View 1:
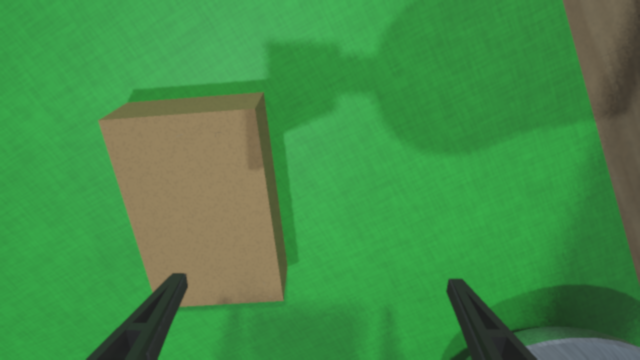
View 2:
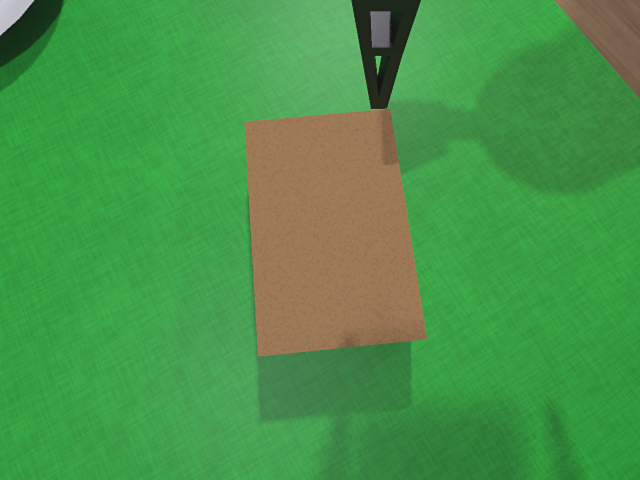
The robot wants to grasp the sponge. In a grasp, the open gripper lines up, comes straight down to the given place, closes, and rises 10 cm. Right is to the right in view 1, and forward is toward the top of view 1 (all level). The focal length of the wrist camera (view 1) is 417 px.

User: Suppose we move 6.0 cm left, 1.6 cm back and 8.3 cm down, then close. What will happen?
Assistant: It's held firmly, and lifts cleanly.

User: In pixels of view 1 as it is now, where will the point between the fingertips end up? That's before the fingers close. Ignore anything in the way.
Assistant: (201, 201)

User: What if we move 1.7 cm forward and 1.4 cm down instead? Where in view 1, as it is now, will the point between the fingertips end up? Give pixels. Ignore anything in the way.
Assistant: (319, 213)
